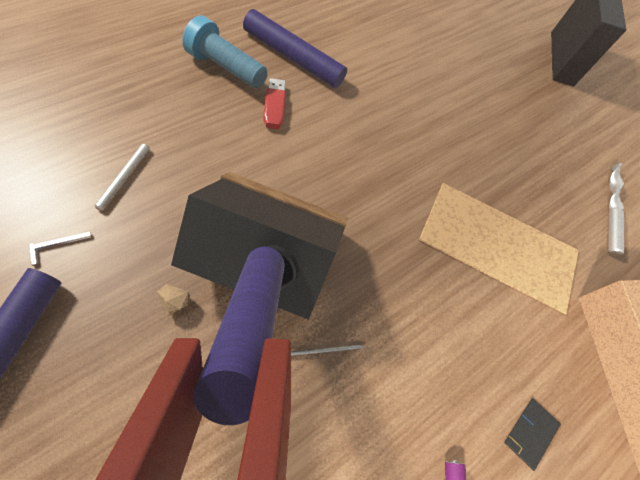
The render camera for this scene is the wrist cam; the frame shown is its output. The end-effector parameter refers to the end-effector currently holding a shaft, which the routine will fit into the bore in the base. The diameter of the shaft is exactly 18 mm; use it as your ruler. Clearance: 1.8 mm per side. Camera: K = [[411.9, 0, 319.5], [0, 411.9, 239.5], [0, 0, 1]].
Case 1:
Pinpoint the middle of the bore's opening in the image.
[271, 272]

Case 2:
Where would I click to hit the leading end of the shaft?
[265, 264]

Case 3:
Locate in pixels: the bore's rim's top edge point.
[270, 251]

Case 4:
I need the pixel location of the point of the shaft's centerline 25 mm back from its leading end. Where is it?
[258, 288]

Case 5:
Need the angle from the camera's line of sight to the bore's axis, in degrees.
27

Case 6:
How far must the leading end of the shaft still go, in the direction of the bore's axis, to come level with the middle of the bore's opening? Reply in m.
0.006 m

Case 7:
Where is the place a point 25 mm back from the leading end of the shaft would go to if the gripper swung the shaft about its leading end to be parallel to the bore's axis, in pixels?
[249, 287]

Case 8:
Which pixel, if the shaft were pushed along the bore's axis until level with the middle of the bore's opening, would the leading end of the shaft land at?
[268, 259]

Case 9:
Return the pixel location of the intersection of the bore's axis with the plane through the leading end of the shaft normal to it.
[268, 277]

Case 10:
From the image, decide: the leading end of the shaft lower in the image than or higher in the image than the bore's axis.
higher

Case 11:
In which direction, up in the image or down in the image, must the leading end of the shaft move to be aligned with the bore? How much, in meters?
0.006 m down

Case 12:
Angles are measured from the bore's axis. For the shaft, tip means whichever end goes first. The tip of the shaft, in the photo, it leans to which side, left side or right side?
left

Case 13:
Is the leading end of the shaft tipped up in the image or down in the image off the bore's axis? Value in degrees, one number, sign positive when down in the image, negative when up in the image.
-1

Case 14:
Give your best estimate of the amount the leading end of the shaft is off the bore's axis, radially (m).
0.007
